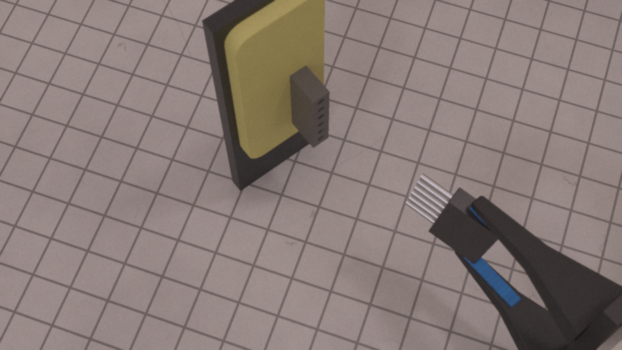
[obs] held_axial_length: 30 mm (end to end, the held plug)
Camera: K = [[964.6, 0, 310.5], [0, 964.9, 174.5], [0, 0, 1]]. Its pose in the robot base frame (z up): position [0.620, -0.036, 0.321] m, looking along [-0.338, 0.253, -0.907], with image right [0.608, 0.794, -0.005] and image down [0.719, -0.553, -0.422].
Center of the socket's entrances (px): (321, 121)
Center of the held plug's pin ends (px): (413, 189)
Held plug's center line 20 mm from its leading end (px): (465, 225)
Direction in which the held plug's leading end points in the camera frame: [-0.80, -0.58, 0.14]
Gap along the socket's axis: 37.6 mm
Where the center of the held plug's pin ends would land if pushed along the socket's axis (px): (341, 107)
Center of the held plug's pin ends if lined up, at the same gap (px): (393, 203)
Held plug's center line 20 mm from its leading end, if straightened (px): (454, 235)
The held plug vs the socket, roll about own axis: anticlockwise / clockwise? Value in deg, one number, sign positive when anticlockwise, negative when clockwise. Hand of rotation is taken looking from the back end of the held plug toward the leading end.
0
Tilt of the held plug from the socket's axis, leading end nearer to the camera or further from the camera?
Nearer
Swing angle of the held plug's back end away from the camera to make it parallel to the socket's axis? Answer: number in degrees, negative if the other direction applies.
-12
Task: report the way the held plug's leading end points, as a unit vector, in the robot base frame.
[-0.95, -0.28, 0.12]
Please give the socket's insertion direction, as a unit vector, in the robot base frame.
[-1.00, 0.00, 0.00]
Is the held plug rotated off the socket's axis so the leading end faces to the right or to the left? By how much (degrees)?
13° left
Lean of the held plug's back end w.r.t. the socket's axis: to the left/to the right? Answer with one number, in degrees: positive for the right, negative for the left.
13
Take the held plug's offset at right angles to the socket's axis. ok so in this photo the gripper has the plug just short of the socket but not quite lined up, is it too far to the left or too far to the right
too far to the right
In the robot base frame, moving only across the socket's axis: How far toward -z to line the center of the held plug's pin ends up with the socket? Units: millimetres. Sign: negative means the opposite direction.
-0.1
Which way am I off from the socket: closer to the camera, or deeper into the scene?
Deeper into the scene.
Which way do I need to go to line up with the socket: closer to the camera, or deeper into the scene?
Closer to the camera.
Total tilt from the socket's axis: 18°
